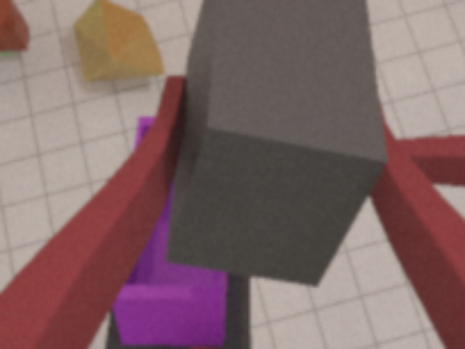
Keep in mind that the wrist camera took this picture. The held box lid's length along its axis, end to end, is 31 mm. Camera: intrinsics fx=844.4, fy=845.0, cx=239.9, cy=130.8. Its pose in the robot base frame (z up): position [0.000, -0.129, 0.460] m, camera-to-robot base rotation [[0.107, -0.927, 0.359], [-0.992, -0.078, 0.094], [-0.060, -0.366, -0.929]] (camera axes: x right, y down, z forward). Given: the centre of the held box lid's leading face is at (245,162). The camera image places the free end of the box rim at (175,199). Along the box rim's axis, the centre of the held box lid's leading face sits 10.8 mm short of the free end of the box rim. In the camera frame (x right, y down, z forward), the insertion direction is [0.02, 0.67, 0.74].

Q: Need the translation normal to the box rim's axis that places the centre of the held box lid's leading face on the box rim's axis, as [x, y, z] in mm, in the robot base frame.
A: [-1.4, 13.1, 0.5]
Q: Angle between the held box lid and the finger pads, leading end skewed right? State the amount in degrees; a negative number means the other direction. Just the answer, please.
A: -15.0
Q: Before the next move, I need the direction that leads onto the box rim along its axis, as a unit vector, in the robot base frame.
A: [-0.35, 0.00, -0.94]
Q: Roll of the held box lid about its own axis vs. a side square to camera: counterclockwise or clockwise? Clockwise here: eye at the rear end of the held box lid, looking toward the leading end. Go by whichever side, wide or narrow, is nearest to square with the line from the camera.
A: Counterclockwise
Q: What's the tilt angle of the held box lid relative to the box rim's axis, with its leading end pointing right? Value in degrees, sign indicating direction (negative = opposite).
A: -15.1
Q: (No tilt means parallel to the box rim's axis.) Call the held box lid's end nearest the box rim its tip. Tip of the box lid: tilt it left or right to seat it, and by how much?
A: Right by 15.1°
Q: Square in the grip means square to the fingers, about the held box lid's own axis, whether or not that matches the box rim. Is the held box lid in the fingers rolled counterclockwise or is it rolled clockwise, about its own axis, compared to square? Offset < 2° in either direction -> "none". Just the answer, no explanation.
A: none
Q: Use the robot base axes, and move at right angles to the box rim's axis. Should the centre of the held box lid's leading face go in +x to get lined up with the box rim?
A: No
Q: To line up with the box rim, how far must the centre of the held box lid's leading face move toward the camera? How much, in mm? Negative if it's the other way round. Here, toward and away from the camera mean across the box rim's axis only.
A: -1.2
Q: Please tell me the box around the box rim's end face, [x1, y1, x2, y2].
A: [110, 116, 230, 300]
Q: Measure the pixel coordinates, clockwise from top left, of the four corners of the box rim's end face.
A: (138,116), (230,117), (220,300), (110,298)
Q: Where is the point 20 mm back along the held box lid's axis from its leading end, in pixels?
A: (275,81)
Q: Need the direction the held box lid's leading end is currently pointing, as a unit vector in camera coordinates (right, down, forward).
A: [-0.24, 0.67, 0.70]
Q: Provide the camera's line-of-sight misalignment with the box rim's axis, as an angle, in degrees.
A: 37.8
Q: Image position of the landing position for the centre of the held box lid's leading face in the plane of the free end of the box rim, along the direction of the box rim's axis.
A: (246,199)
